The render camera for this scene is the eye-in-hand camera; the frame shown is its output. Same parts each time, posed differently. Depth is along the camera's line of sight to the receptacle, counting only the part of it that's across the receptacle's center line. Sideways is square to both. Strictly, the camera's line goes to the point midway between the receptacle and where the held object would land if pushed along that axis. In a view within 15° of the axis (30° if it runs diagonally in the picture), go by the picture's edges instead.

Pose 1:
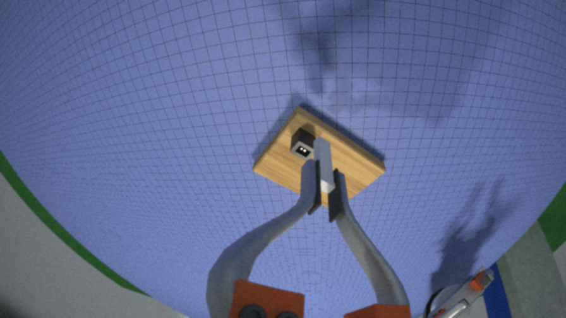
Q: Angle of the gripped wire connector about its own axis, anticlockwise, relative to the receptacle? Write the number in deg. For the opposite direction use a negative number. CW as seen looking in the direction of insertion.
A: 0
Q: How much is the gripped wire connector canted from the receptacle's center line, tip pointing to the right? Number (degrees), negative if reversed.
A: 0

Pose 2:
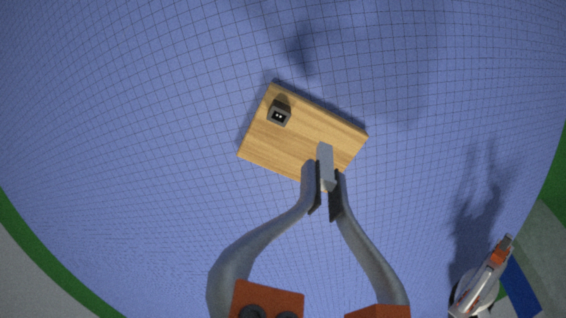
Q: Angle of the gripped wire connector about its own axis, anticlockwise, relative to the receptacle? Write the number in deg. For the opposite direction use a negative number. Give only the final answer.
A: 8
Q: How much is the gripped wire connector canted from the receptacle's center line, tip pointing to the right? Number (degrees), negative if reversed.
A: 8

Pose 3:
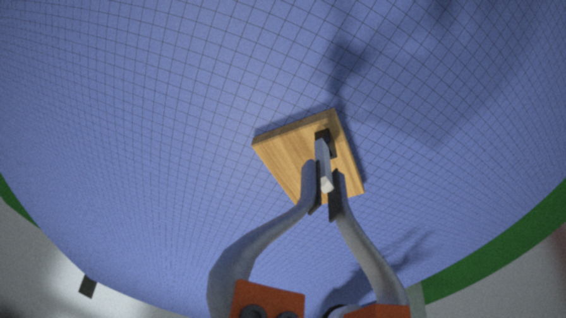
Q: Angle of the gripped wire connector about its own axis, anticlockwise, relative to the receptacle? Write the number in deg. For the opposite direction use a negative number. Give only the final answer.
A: 8
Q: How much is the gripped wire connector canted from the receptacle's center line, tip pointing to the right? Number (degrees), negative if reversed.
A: 0

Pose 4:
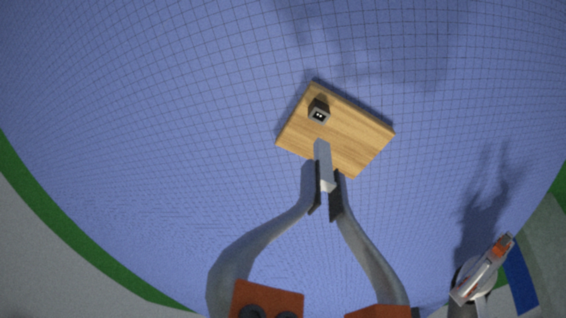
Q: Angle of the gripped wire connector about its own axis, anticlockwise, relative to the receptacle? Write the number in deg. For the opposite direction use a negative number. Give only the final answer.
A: 0
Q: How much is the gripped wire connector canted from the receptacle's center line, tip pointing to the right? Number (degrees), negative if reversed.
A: 0

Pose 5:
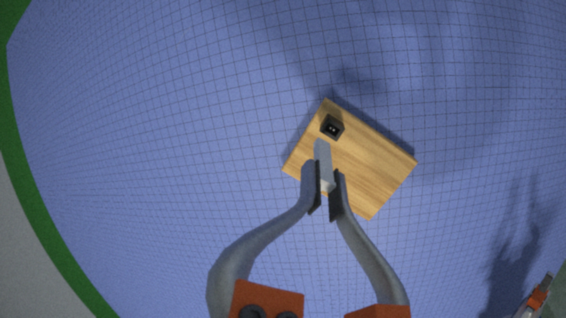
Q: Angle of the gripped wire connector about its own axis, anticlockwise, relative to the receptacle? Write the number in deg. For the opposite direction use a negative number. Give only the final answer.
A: -2
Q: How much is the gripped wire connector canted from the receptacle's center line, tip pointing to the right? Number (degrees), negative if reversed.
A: -5

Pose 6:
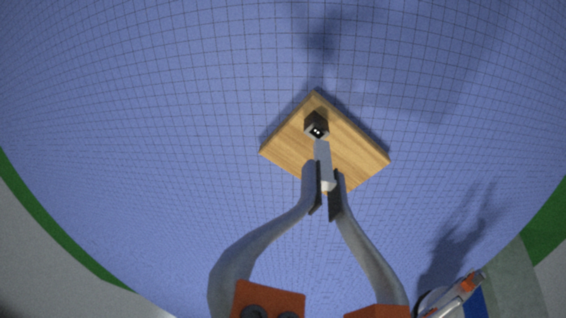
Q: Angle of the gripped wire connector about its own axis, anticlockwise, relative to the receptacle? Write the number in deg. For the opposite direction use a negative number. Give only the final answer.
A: 26
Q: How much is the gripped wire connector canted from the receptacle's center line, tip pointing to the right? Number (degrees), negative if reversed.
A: -1

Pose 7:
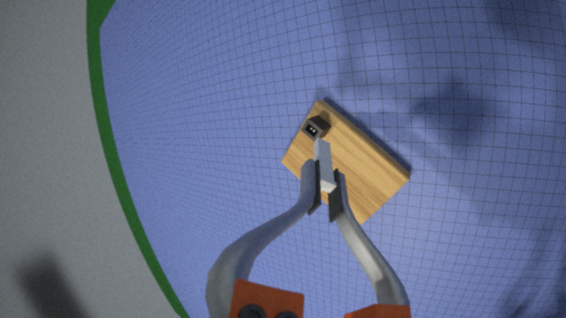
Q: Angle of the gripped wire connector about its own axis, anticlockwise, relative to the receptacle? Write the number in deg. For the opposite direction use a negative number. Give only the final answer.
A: -3
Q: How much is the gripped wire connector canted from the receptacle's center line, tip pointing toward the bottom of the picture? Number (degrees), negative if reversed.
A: -31

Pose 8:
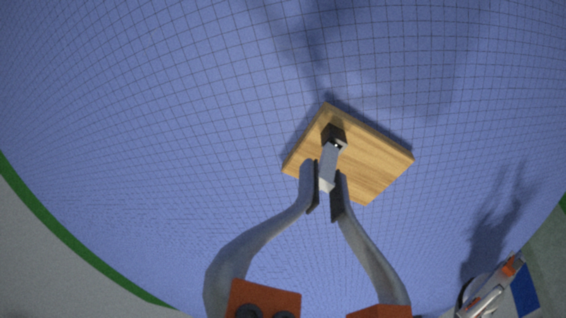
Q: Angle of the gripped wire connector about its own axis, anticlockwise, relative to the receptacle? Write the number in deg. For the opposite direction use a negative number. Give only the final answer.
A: 0
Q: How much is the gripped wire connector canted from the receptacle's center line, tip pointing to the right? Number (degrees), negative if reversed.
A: 10
